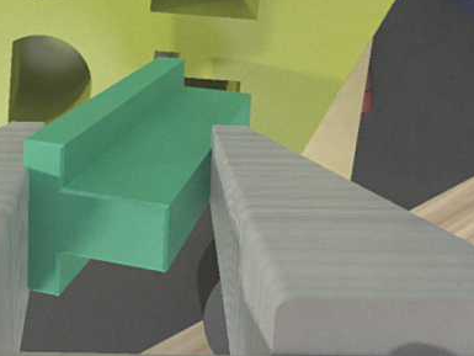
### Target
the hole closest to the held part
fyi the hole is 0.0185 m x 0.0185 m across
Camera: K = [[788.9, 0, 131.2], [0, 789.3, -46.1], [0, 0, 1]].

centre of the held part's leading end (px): [203, 108]
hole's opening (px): [194, 96]
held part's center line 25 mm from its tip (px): [170, 143]
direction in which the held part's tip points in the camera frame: [0.30, -0.04, 0.95]
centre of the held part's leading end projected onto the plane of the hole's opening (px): [196, 83]
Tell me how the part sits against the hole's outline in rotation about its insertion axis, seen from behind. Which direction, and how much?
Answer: Counterclockwise, 3.7 degrees
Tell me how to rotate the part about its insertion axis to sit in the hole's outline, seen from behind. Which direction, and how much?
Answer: Clockwise, 3.7 degrees
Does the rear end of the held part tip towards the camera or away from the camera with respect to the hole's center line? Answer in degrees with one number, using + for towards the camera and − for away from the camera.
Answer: 14.4
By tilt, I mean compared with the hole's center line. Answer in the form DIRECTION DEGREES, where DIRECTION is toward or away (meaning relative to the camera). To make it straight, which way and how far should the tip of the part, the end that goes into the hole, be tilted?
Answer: toward 14.4
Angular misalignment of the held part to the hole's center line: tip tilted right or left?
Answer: right
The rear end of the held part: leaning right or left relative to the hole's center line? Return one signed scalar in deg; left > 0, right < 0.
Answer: 15.4
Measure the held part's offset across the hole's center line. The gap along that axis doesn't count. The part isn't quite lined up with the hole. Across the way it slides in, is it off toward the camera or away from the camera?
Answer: toward
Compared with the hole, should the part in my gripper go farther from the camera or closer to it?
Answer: It should go farther from the camera.
